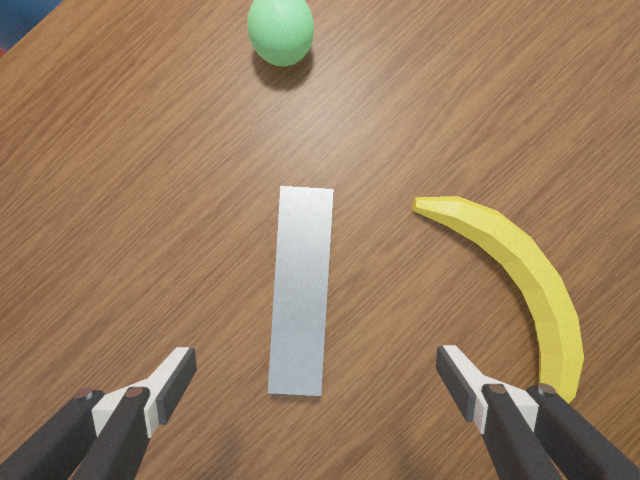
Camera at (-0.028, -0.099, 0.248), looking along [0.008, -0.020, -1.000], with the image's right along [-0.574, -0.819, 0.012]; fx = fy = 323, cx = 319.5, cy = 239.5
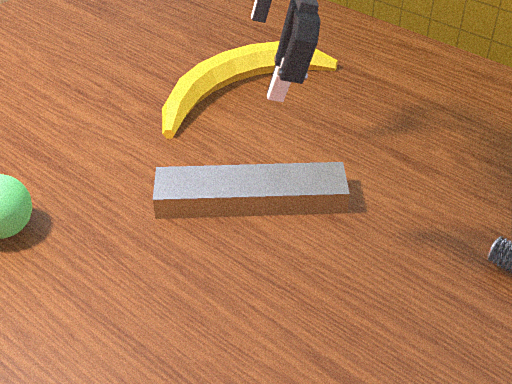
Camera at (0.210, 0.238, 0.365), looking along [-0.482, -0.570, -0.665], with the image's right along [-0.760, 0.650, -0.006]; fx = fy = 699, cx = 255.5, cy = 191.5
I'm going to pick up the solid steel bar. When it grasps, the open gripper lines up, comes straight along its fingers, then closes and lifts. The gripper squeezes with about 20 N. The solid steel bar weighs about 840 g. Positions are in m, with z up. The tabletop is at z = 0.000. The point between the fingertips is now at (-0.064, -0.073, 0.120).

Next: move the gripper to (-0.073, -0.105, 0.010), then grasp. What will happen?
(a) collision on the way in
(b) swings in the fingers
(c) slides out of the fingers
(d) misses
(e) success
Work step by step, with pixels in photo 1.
Open fingertips: (295, 291) and (422, 291)
Their height above the table: 0.010 m
Way in: a finger hits the solid steel bar at (290, 304).
Answer: a

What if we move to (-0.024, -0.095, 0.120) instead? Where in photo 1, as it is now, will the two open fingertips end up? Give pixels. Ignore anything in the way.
(182, 243) and (421, 242)

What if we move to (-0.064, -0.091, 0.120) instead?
(233, 332) and (470, 331)
